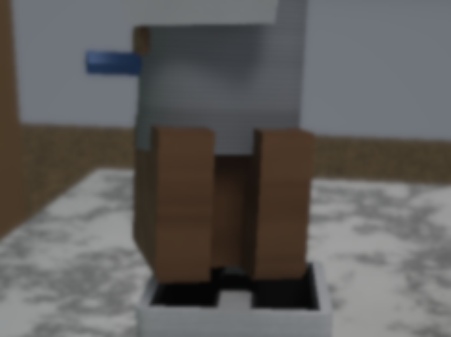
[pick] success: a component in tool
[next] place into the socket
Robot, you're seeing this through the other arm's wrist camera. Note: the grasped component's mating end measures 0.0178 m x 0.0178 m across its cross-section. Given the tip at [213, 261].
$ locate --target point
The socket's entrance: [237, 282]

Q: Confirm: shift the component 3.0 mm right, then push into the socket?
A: Not yet. Twist the component 18° clockwise, as seen from its back end. Then make that move, and guide it straight in.
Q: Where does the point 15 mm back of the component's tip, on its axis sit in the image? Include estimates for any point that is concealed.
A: [218, 141]
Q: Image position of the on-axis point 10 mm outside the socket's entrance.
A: [238, 204]
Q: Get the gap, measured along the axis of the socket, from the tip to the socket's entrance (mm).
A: 2.7
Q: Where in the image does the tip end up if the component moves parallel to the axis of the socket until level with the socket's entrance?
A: [213, 281]
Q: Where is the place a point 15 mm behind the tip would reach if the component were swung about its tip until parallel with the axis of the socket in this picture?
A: [214, 141]
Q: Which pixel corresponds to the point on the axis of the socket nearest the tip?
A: [238, 262]
